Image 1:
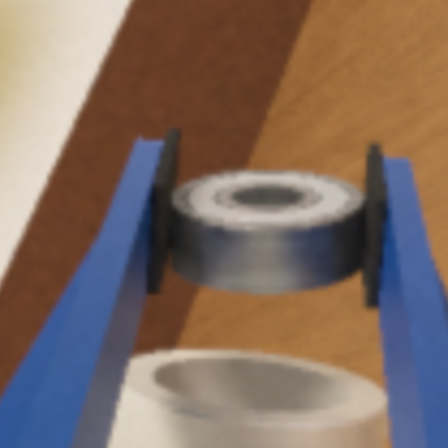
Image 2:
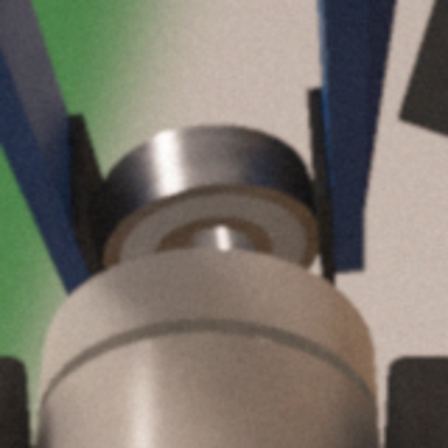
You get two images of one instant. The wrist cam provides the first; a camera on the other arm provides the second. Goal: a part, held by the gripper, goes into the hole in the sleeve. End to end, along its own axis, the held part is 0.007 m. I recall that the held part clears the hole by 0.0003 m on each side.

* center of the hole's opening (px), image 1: [252, 383]
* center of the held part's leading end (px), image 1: [267, 259]
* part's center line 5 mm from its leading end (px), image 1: [267, 213]
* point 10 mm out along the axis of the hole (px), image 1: [262, 289]
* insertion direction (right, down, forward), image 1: [-0.11, 0.99, 0.01]
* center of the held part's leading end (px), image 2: [213, 254]
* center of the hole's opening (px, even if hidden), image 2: [209, 363]
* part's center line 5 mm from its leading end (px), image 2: [207, 210]
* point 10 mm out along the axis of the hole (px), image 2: [210, 279]
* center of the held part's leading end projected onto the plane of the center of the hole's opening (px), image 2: [211, 362]
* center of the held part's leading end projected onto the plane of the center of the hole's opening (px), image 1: [253, 383]
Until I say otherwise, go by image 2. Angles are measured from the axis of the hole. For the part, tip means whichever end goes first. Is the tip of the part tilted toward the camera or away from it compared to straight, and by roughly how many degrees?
Away from the camera, 8.9°
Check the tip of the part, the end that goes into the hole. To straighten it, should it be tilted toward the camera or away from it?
Toward the camera
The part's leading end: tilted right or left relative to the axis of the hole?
right
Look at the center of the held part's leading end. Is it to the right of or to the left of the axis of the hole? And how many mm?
right, 0.2 mm
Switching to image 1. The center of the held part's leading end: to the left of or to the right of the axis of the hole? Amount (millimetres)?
right, 0.2 mm
